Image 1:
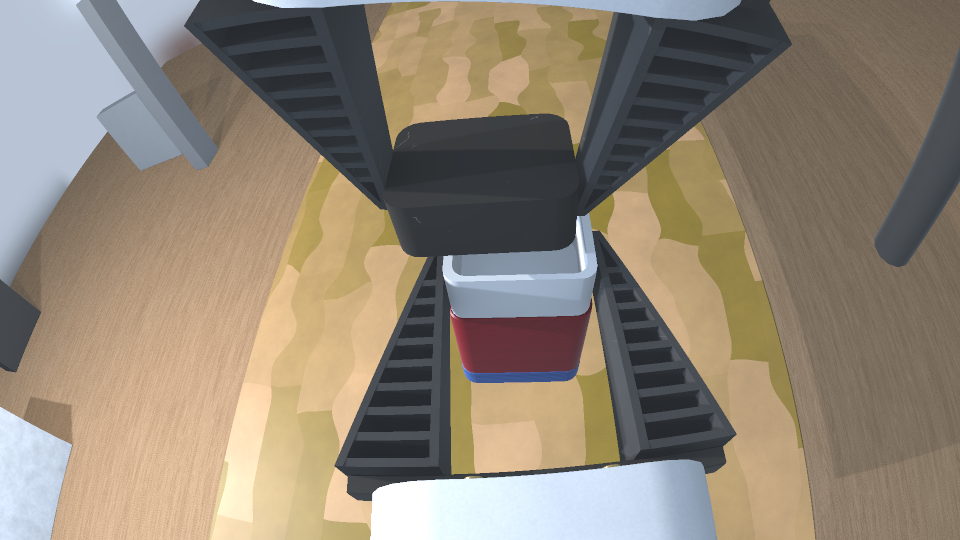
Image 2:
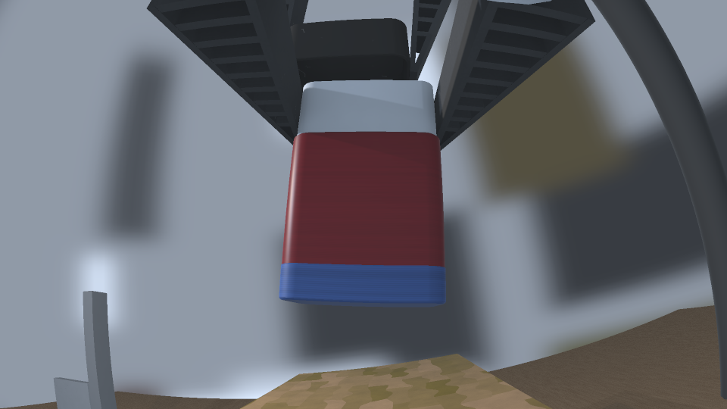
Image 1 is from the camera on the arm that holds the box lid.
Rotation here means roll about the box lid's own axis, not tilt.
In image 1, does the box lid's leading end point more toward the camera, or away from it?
away
